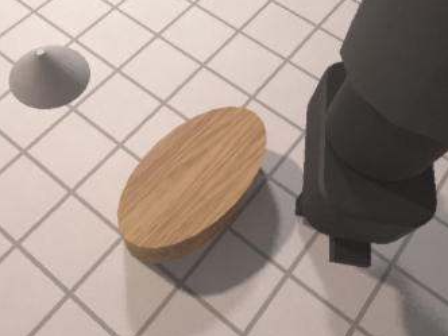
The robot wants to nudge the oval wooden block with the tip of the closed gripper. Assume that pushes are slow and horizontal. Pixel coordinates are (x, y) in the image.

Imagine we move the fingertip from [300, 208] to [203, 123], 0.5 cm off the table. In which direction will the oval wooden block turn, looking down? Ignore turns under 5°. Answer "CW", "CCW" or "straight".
CCW
